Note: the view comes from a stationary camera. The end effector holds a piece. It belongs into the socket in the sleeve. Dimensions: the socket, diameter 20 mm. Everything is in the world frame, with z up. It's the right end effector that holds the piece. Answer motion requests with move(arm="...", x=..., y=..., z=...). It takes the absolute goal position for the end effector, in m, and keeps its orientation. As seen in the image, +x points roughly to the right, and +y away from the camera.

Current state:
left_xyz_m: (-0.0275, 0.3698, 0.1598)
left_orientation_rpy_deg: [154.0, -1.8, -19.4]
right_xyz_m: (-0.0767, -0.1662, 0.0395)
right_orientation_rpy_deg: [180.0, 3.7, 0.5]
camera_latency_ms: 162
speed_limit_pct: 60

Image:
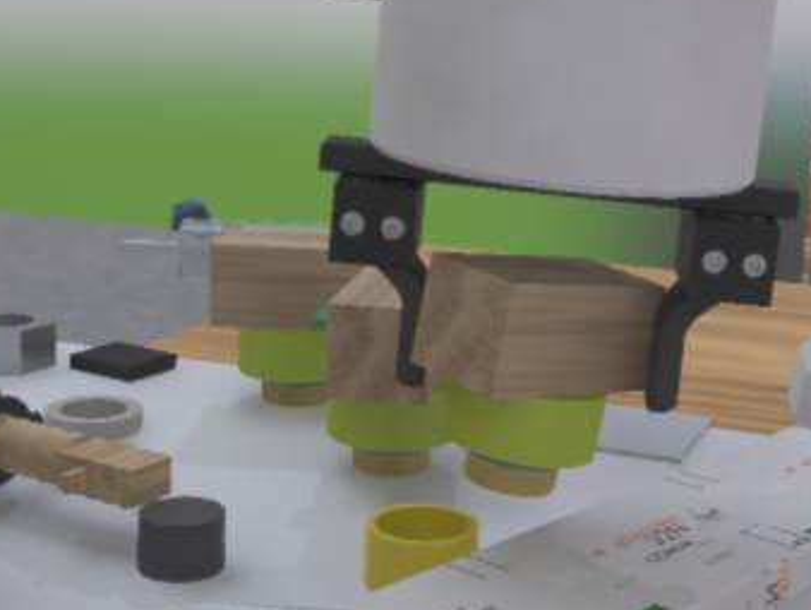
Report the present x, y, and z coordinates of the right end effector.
(-0.0767, -0.1662, 0.0395)
